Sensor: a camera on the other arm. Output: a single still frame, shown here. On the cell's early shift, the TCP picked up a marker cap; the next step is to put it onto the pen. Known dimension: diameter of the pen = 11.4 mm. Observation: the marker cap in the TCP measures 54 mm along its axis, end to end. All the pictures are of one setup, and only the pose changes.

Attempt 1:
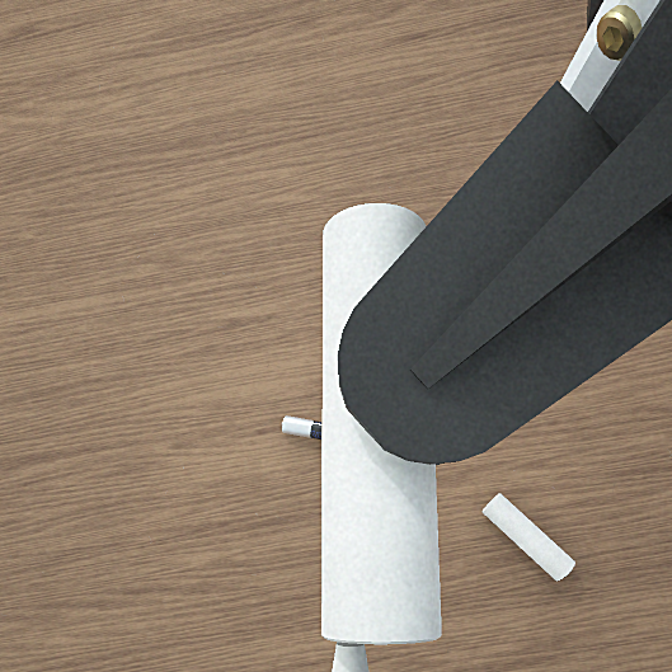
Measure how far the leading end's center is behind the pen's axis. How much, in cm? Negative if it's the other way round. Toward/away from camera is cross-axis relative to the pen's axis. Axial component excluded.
0.0
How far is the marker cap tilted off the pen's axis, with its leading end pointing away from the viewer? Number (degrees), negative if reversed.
-5.3
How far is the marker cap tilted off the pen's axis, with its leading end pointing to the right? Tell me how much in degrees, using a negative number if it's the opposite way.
0.5
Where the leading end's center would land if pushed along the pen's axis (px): [381, 643]

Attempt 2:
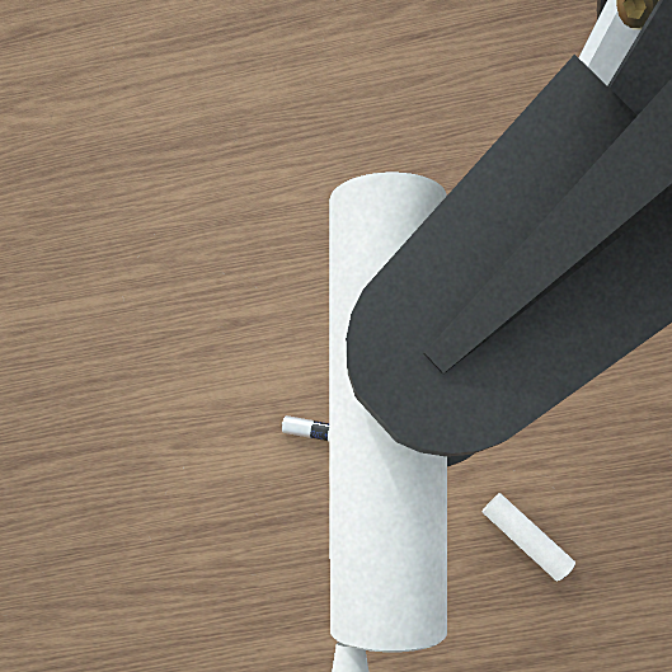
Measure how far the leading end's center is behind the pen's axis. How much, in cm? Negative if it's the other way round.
0.2
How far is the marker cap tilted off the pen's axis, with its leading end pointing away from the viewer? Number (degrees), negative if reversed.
6.1
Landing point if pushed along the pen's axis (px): [388, 639]

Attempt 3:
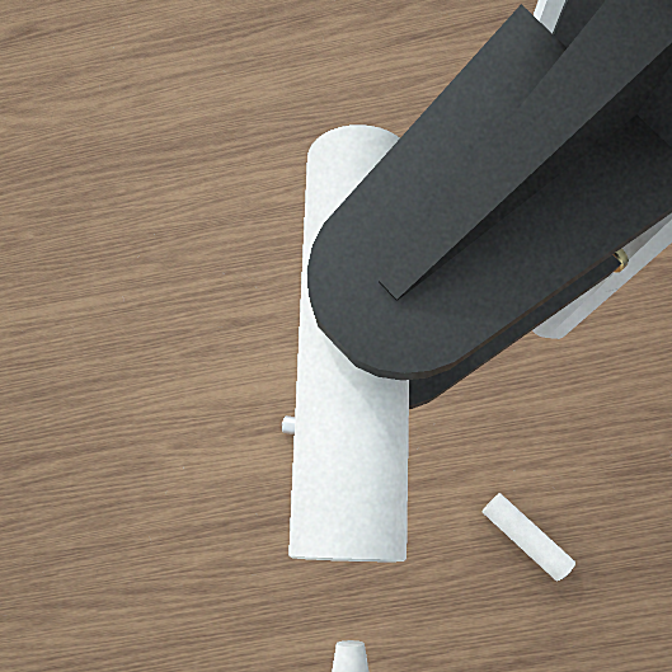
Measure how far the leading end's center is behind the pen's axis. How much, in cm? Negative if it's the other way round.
0.0
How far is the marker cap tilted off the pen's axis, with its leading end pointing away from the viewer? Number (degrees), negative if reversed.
-2.8
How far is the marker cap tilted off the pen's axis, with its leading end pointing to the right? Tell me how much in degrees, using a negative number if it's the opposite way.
-1.8
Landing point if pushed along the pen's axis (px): [347, 643]

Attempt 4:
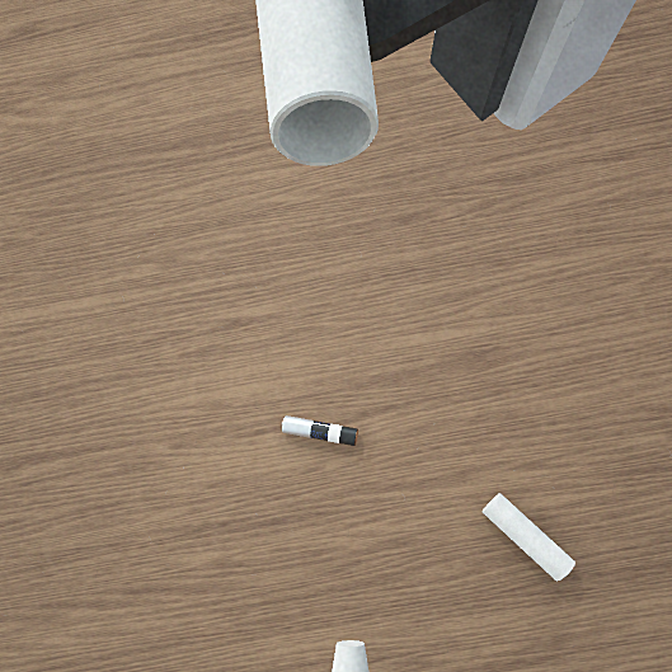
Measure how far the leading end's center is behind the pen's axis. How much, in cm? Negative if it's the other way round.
0.0
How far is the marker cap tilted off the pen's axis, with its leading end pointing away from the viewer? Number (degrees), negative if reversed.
0.0
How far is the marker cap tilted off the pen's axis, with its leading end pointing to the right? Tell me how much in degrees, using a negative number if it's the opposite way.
6.6
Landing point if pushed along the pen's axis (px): [322, 643]

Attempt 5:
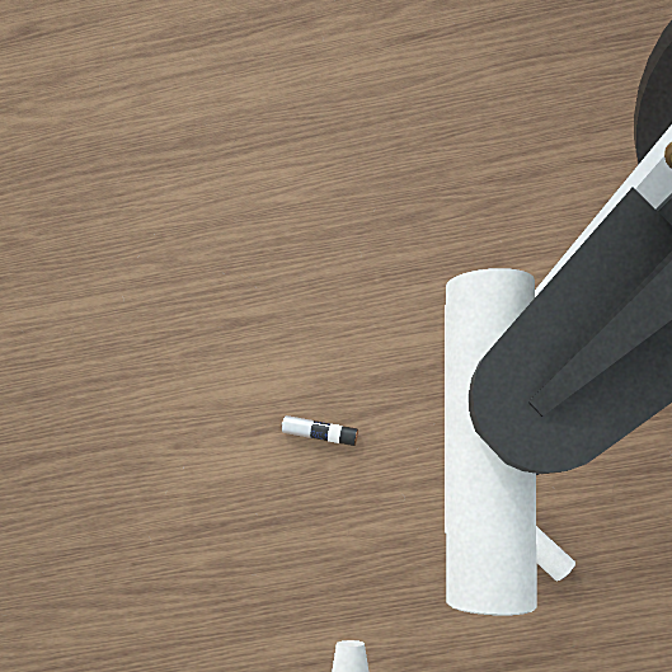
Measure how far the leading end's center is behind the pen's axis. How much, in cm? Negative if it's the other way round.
2.8
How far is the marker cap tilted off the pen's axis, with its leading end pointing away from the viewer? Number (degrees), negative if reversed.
3.7
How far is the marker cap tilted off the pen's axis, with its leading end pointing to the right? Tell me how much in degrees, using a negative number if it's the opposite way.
-0.8
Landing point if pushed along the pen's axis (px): [490, 608]

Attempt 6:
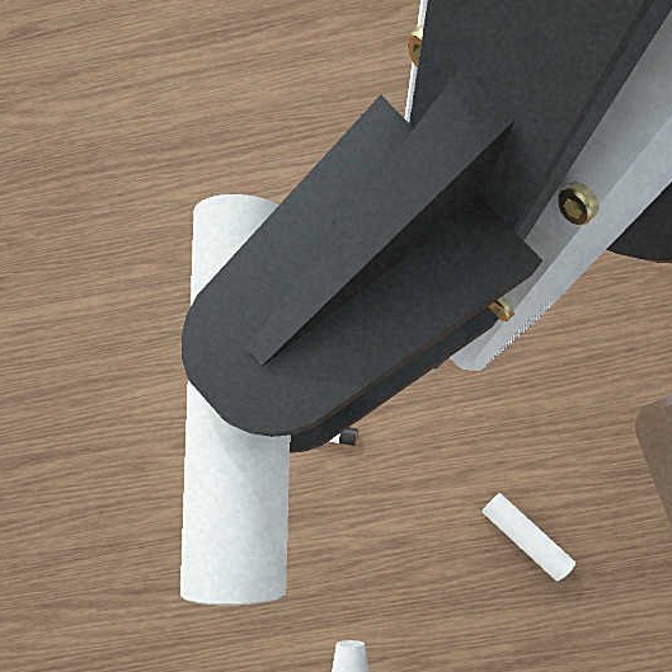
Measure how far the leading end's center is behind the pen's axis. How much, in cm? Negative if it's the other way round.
1.2
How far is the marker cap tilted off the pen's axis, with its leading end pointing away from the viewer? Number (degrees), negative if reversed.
3.1
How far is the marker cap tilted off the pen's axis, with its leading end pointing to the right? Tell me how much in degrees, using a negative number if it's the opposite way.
-0.8
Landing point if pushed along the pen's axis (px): [233, 626]

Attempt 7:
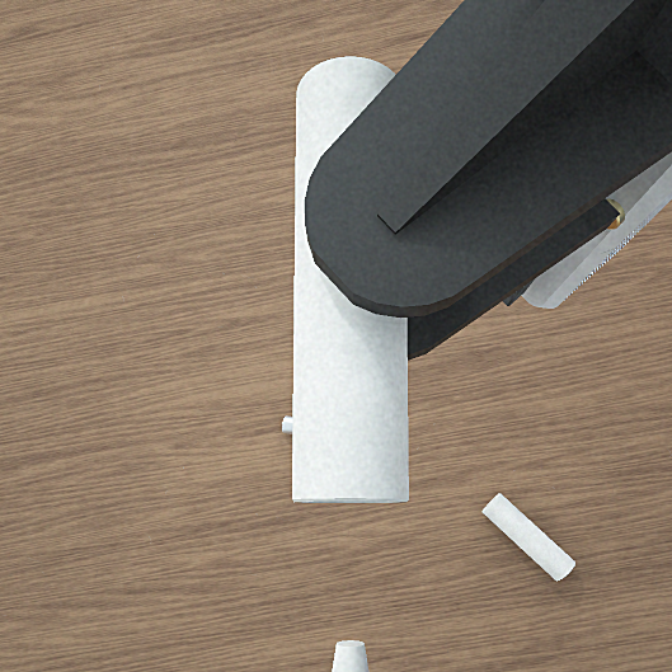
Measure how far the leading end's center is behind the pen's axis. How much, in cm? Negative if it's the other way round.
0.0
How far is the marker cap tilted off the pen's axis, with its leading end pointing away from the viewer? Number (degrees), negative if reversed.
0.0
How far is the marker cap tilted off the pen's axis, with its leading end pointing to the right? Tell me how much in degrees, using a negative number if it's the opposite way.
0.0
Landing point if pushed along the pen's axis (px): [350, 643]
